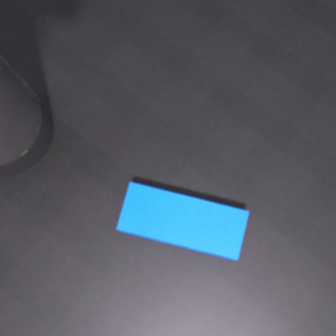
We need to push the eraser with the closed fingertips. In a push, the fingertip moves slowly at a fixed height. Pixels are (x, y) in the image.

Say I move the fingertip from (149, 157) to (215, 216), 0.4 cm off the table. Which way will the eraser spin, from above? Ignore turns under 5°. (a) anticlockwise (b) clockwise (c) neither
b
